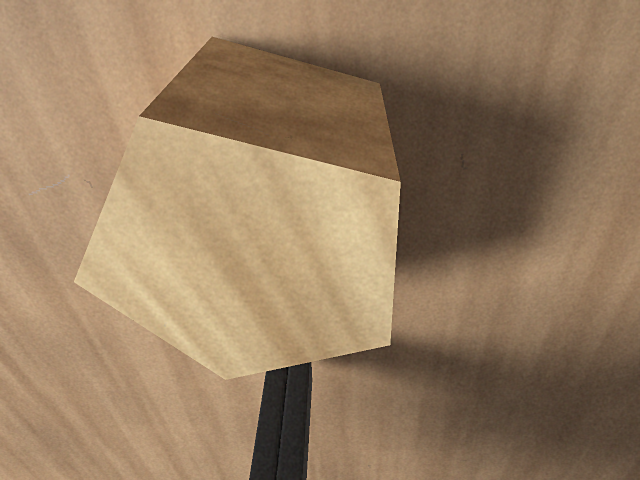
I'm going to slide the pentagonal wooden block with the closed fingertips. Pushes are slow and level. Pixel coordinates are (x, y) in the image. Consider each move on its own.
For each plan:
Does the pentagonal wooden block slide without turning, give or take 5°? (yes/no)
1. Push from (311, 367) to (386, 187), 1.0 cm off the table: no
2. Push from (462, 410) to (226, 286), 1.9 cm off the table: no
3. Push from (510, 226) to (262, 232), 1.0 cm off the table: no
